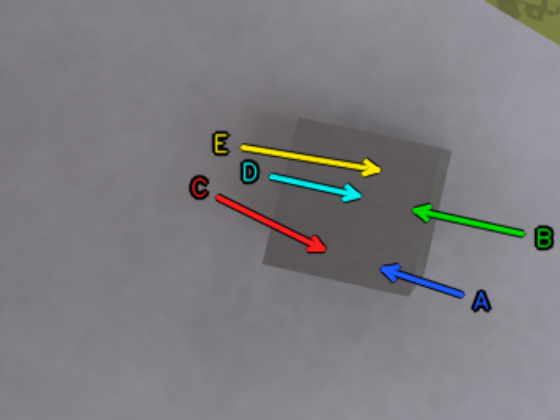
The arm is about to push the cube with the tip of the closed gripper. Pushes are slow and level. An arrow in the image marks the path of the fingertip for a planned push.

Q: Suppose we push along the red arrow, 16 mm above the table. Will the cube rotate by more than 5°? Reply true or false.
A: true
